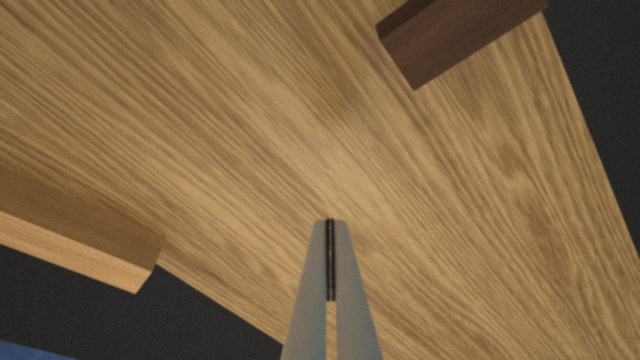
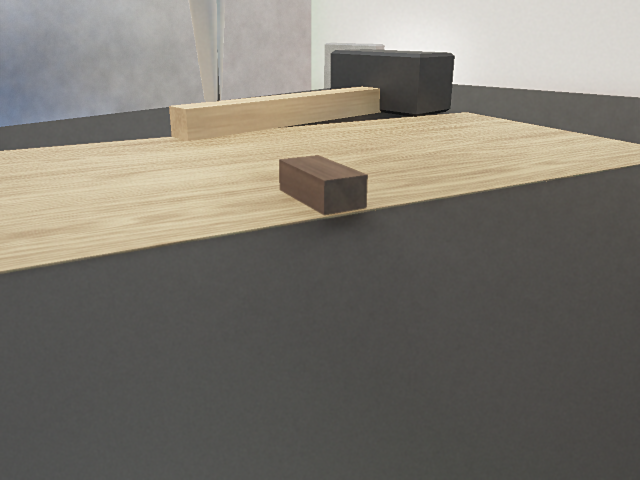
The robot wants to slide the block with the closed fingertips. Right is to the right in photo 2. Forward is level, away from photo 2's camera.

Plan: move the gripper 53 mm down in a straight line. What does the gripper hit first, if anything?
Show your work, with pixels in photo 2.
Path of the gripper's tip: [213, 100] to [219, 198]
Height above the table: 38 mm to -15 mm
After 40 mm, a finger hits the table at [222, 174].
Answer: The table
